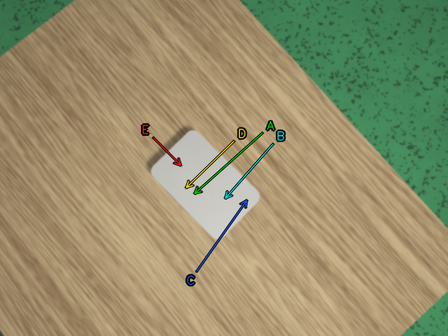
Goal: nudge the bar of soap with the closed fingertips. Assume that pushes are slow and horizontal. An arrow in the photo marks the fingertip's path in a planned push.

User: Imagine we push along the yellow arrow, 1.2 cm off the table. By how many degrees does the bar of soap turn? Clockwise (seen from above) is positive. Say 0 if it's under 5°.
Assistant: -35
